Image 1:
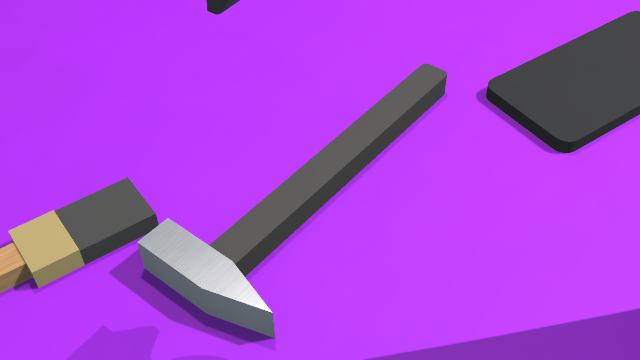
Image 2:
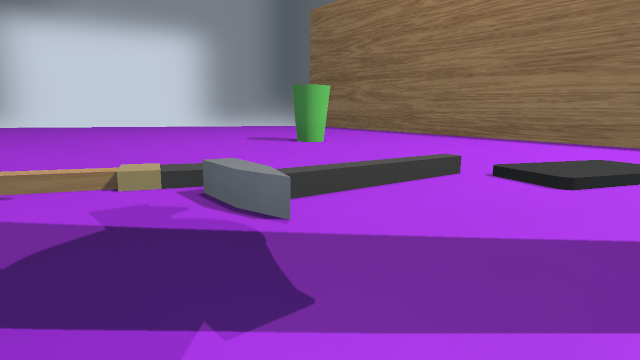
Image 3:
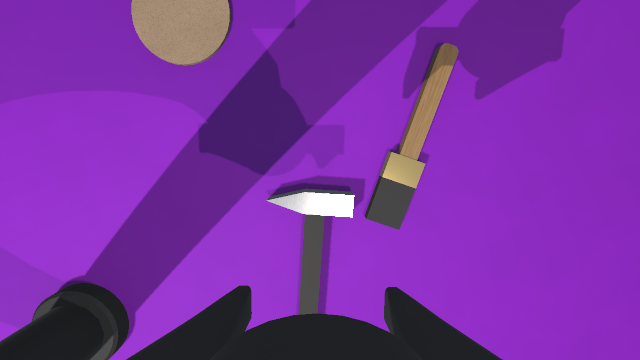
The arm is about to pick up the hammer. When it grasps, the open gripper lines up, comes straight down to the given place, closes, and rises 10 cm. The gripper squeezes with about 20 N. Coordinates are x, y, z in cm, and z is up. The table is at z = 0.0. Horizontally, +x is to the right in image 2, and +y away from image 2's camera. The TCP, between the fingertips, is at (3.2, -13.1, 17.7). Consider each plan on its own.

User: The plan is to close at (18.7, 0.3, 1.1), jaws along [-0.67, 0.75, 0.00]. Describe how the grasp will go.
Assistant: It swings in the fingers, since they grip too far from its center of mass.

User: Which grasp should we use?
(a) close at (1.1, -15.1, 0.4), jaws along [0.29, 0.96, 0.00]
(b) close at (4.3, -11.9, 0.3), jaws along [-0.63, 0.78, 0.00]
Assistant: (b)

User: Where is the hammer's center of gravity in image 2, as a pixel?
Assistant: (266, 181)

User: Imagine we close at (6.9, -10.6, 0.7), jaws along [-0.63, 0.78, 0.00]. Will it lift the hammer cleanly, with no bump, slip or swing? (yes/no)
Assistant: yes

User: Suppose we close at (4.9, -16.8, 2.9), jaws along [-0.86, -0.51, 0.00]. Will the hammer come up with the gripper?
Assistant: No.

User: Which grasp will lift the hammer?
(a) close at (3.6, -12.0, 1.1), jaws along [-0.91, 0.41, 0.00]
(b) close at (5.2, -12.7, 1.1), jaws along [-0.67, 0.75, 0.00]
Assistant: (b)
